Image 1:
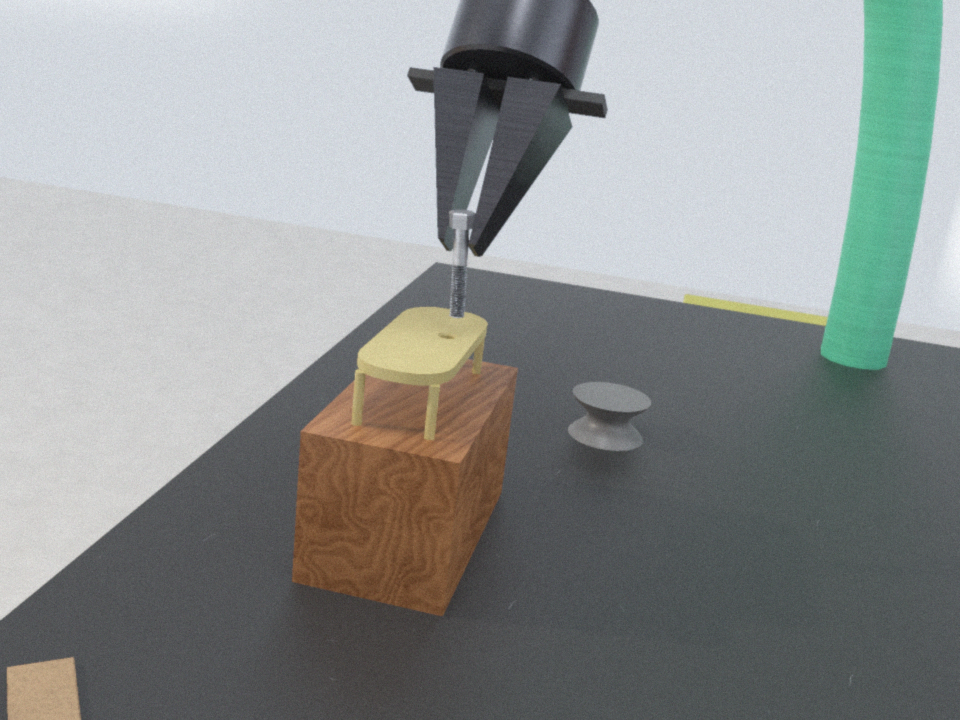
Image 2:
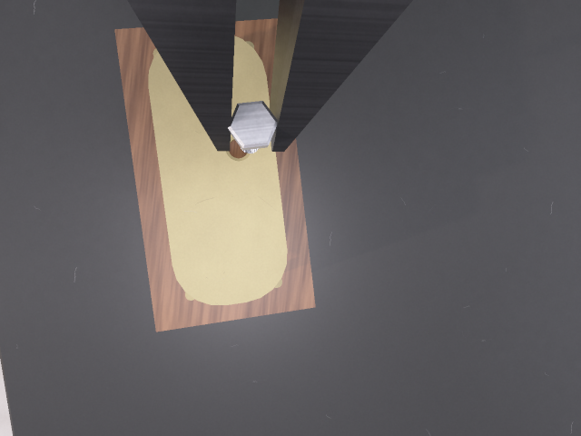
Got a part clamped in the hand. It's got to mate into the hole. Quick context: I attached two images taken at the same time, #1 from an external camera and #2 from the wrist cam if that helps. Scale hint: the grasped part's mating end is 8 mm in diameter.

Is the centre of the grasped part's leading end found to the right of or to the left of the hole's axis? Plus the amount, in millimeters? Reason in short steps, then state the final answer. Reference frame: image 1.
Lower end at (456, 316), hole at (447, 335)
Gap along the axis ≈ 11.3 mm
Pushed straight in, it lands at (454, 336)
Its miss has a component of 7.3 px to the right
Scale that way ≈ 1.91 px/mm
Offset = 7.3 / 1.91 = 3.8 mm
So: 3.8 mm right
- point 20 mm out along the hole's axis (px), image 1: (451, 299)
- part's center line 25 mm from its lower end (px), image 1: (459, 269)
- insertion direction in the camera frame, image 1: [-0.11, 0.94, 0.33]
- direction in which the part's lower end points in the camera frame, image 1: [-0.06, 0.94, 0.32]
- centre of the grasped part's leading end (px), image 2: (249, 143)
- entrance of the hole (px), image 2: (238, 148)
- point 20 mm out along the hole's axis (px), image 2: (240, 142)
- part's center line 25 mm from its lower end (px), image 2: (250, 136)
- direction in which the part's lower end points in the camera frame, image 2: [-0.10, -0.05, 0.99]
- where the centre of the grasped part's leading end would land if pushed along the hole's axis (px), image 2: (247, 146)
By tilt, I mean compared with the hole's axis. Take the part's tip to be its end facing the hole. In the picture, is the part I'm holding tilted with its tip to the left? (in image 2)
No
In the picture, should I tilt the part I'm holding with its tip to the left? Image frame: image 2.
Yes
